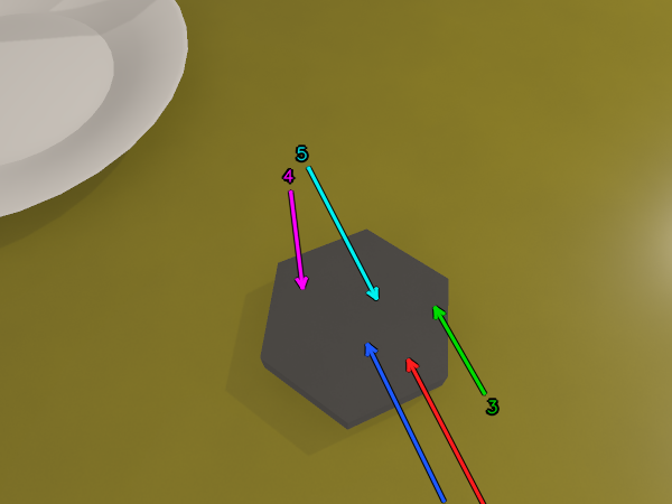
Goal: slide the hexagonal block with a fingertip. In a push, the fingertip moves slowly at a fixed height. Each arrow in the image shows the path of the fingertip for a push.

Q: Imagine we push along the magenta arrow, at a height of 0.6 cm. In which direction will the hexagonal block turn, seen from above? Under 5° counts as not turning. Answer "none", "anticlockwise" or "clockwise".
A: anticlockwise
